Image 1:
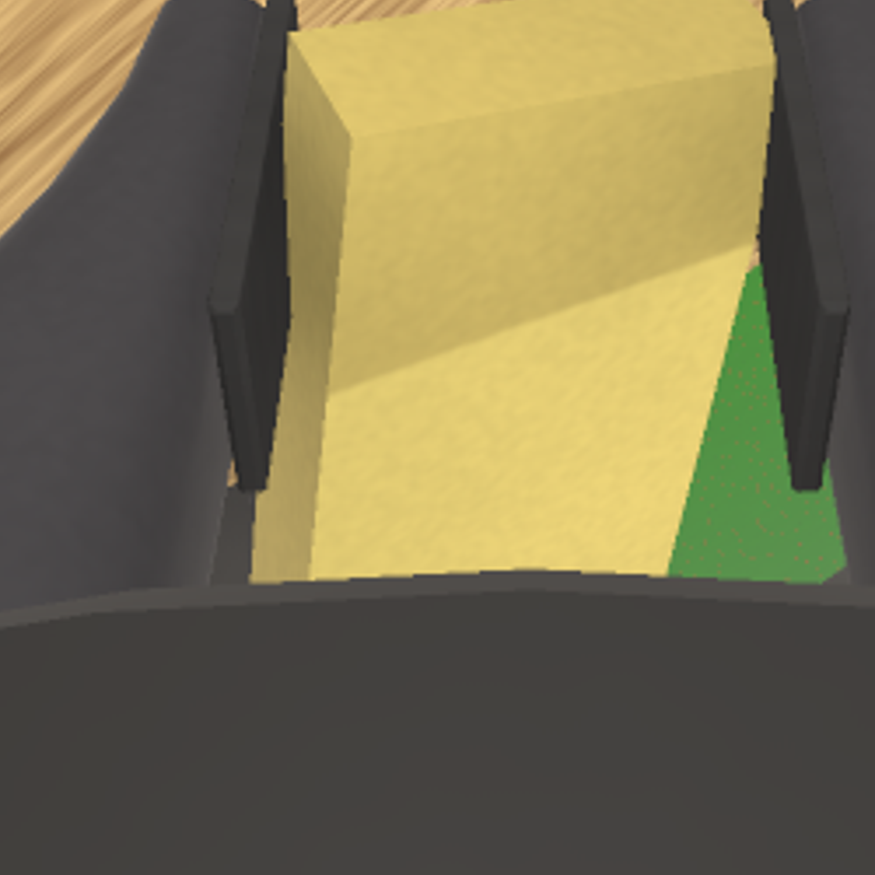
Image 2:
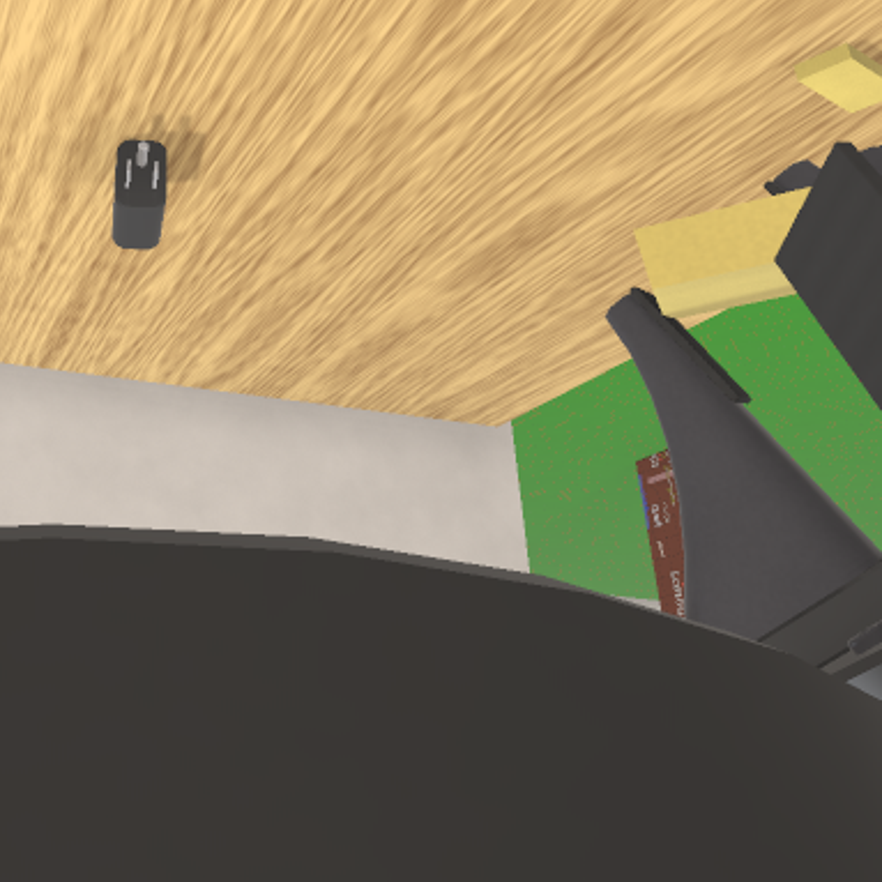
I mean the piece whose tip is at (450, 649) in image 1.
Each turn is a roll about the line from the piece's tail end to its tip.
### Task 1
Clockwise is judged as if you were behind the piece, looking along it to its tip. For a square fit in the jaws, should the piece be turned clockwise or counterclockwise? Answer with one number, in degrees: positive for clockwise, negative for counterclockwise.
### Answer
25.5
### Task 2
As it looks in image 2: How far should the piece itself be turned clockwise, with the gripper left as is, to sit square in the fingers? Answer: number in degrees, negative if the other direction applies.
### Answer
-25.5
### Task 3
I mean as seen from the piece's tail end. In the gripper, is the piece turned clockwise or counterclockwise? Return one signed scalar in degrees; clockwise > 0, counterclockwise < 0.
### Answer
-25.5
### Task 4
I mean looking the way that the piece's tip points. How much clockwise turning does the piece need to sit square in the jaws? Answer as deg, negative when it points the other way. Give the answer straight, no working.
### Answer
25.5
